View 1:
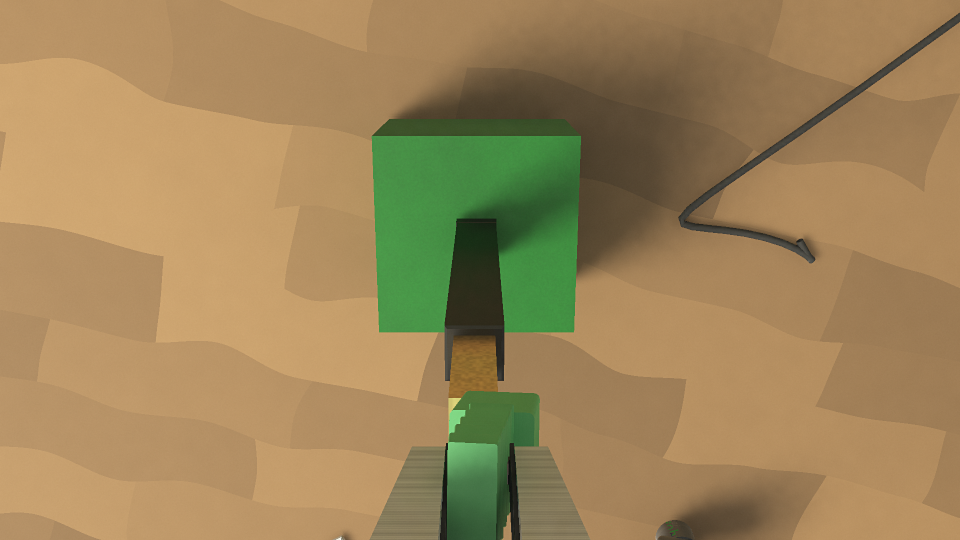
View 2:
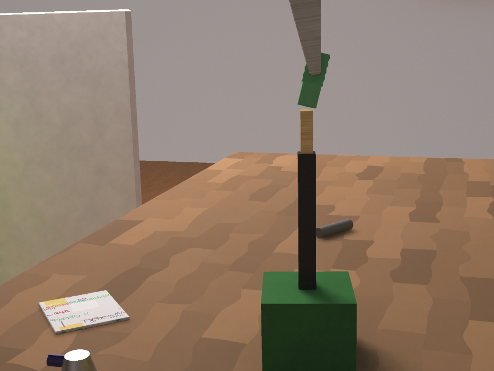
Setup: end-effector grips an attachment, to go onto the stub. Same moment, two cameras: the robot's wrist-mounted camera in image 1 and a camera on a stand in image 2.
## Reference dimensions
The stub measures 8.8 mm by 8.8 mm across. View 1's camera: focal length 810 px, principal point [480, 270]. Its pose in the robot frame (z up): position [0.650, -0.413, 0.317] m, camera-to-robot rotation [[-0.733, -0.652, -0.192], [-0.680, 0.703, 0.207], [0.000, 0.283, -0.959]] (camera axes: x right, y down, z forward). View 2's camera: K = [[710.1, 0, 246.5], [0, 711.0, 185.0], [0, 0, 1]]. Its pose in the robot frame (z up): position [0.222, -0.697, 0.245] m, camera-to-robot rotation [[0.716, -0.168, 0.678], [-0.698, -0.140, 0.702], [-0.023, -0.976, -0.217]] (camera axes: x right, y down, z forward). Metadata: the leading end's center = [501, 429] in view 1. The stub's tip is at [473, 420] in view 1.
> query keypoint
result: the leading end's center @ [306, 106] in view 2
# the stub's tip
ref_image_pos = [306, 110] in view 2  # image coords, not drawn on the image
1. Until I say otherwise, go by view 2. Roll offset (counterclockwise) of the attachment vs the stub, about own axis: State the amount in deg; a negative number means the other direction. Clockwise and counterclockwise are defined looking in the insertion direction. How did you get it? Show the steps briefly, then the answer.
Across its leading end, its midline runs from [297, 104] to [315, 108]
Matched to the stub, that would run from [297, 104] to [315, 108]
So it's rolled about 0°
Answer: 0
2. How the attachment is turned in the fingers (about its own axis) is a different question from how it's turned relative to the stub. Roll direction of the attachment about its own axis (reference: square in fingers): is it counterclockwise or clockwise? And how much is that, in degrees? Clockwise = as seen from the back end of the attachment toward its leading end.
Clockwise, 1 degree
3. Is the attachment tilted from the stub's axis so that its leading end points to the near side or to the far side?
Near side
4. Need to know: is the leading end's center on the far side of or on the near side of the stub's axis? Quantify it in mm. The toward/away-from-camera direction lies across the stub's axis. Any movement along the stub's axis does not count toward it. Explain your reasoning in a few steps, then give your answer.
View 2: leading end at [306, 106], stub at [306, 110]
View 1: leading end at [501, 429], stub at [473, 420]
Let g be the gap along the axis, d the offset away from view 2's camera, and s the offset to the right in view 2
s ≈ 0.1 mm
In view 2 it looks 2.7 mm out along the axis: 0.99 g + 0.11 d = 2.7
In view 1 it looks 4.9 mm across the axis (right is positive): -1.0 d + 0.01 s = 4.9
Solving: g = 3.3 mm, d = -4.9 mm
Answer: Near side, 4.9 mm
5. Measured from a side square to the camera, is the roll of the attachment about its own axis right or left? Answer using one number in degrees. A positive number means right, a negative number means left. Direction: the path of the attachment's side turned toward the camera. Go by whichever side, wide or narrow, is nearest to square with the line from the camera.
2
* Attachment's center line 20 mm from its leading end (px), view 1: [488, 460]
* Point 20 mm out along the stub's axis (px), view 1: [472, 480]
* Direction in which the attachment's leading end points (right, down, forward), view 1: [0.12, -0.04, 0.99]
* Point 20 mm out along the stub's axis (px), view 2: [306, 81]
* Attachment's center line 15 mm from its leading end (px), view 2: [311, 85]
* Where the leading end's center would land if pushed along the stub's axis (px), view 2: [306, 110]
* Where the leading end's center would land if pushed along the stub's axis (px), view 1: [500, 420]
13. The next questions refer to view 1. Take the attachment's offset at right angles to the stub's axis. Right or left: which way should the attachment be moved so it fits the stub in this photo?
left
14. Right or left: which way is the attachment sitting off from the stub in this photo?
right
